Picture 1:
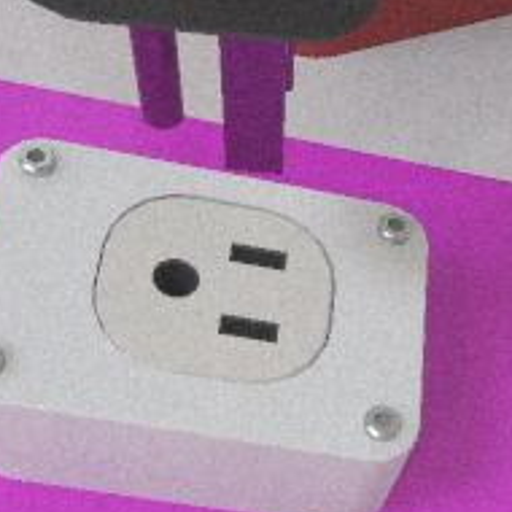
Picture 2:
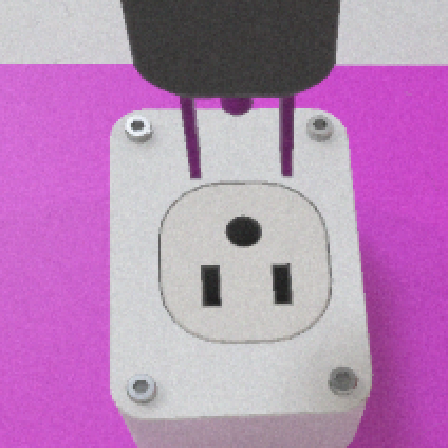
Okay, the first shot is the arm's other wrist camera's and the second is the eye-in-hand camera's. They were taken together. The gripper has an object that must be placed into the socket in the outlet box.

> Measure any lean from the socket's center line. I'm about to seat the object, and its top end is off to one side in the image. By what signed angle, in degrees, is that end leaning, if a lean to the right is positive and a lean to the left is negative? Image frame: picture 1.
-6.3°
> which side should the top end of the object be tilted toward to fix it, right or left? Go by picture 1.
right
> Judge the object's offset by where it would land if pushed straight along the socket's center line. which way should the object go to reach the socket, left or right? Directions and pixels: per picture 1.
right
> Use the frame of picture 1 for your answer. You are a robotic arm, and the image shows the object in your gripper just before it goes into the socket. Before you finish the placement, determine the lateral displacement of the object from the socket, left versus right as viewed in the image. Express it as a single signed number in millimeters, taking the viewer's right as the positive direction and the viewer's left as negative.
-2 mm
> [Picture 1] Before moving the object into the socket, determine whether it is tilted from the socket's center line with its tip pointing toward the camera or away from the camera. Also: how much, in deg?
0.0 degrees
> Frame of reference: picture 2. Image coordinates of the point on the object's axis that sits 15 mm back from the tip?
(233, 33)
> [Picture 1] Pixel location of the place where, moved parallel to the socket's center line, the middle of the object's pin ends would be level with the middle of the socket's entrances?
(204, 283)
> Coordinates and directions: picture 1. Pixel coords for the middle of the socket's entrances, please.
(217, 285)
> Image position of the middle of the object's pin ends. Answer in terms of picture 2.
(239, 136)
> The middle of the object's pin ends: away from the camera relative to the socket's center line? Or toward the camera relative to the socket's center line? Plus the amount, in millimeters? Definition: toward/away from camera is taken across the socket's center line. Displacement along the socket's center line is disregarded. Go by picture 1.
0 mm
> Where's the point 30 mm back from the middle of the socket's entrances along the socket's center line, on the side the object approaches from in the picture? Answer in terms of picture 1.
(233, 103)
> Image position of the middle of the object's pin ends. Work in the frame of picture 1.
(215, 122)
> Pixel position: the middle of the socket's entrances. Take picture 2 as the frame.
(245, 259)
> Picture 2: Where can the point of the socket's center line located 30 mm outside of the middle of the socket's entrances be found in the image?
(239, 131)
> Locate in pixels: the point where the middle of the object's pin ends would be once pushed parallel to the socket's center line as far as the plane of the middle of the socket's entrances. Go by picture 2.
(244, 250)
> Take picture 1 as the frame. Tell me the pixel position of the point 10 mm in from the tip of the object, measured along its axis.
(210, 40)
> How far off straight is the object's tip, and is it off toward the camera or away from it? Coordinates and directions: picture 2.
6.3°, toward the camera
